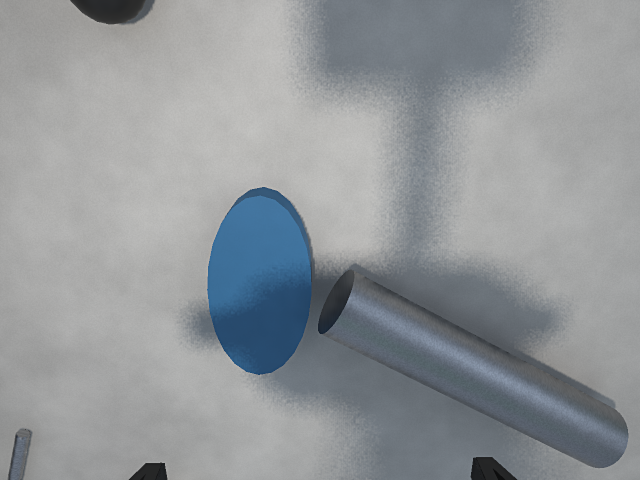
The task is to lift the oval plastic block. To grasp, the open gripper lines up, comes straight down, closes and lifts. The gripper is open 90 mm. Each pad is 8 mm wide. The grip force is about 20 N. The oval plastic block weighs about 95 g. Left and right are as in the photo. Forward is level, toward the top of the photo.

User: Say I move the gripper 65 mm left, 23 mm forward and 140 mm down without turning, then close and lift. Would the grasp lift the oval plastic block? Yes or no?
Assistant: No

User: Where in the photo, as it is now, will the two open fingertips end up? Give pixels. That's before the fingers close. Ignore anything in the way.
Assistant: (121, 236) and (281, 234)

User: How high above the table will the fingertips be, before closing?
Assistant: 16 mm

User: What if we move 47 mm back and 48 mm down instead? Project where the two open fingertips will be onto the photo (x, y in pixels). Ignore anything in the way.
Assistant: (213, 462) and (422, 458)

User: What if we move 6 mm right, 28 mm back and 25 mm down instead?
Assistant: (212, 472) and (456, 468)

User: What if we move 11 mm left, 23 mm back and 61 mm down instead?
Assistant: (190, 395) and (396, 392)
